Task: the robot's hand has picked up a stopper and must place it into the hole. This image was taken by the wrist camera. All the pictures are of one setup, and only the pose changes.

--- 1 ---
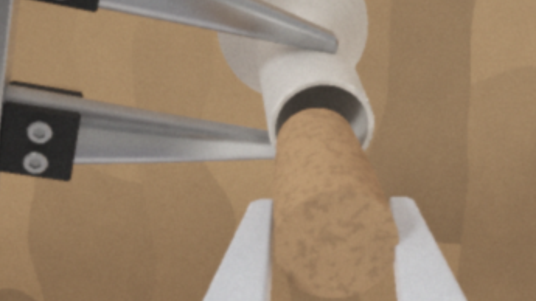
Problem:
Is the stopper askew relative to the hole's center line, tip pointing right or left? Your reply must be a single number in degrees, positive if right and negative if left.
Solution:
+1
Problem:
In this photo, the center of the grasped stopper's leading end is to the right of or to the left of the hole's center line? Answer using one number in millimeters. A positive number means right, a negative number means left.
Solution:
-2.3
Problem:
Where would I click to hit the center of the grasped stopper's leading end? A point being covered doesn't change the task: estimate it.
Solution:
(315, 145)

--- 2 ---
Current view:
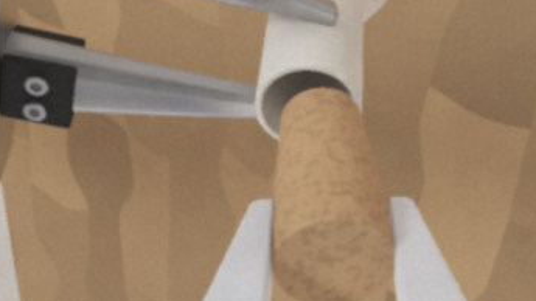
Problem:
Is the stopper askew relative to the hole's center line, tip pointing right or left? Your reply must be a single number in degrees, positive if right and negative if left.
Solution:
-5
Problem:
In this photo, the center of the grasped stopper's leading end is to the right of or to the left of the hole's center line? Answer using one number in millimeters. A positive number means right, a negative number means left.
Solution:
+3.0
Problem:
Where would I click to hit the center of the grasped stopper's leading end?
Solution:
(321, 122)

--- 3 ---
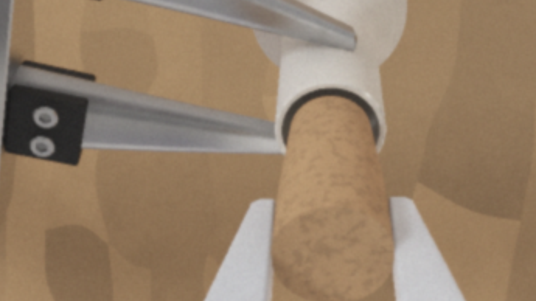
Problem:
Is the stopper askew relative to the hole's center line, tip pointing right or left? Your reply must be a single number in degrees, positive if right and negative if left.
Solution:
0
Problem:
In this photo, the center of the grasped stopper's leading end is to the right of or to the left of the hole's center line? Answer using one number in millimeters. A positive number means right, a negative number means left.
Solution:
0.0
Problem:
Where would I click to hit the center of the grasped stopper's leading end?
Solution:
(330, 132)

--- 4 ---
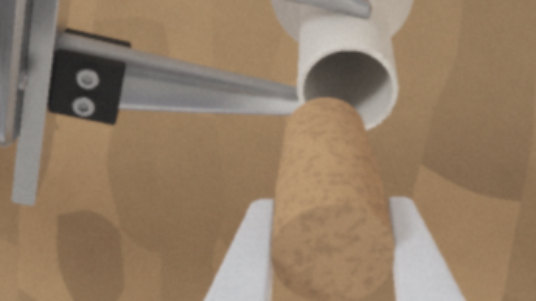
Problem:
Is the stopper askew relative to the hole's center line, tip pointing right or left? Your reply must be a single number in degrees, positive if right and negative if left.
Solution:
-2
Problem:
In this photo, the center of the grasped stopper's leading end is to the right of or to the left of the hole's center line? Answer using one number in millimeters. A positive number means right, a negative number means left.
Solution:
-5.5
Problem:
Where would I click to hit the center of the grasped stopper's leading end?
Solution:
(325, 133)
